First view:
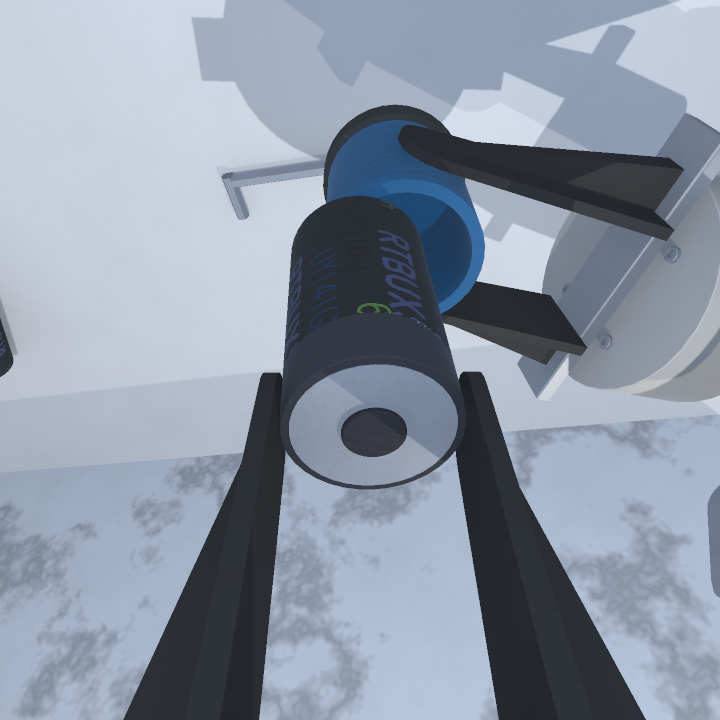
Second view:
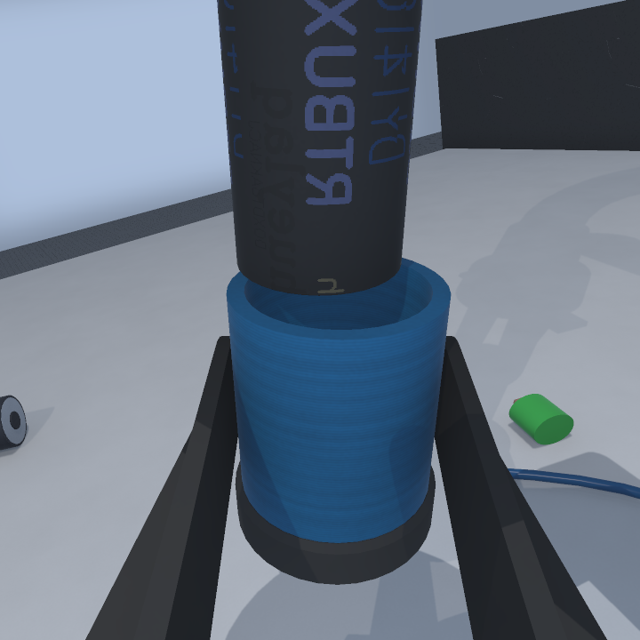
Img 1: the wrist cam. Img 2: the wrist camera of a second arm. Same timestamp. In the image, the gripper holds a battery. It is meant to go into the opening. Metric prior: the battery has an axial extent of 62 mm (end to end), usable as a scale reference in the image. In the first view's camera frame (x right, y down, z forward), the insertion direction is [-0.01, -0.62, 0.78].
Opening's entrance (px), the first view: (403, 257)
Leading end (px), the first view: (357, 256)
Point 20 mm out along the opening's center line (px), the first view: (409, 300)
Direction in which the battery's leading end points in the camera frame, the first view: [-0.05, -0.63, 0.78]
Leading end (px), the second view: (319, 260)
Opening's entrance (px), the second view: (338, 286)
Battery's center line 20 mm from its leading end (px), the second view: (319, 160)
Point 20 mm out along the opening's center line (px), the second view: (339, 177)
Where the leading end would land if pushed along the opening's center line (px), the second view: (319, 263)
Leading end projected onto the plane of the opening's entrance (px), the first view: (357, 255)

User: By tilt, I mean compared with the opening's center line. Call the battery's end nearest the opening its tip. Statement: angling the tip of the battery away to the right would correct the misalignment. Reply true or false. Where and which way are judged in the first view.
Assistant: true

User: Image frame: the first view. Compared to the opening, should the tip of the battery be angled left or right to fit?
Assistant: Right.

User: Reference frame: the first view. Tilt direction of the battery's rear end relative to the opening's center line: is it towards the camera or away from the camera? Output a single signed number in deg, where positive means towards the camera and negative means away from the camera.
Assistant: -1

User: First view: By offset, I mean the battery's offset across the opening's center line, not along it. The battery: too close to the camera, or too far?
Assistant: Too close

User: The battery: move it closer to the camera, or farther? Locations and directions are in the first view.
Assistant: Farther

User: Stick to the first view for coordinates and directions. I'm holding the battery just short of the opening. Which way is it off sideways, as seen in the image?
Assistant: Left.

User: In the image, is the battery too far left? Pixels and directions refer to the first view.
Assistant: Yes
